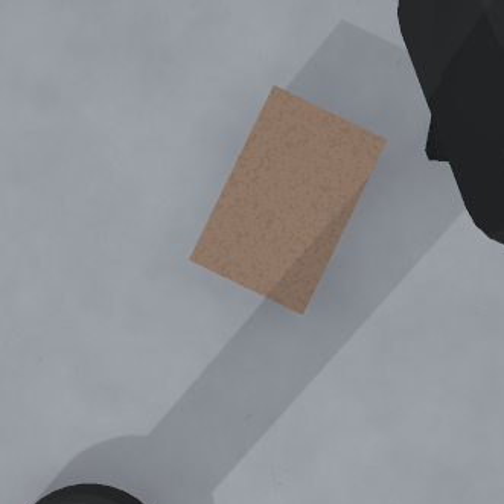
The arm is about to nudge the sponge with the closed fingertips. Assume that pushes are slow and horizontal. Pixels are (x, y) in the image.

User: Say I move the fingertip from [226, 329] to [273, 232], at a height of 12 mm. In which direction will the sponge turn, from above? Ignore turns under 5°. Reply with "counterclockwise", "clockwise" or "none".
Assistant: none

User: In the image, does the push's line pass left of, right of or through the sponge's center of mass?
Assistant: Through it

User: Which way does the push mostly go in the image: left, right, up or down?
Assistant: up
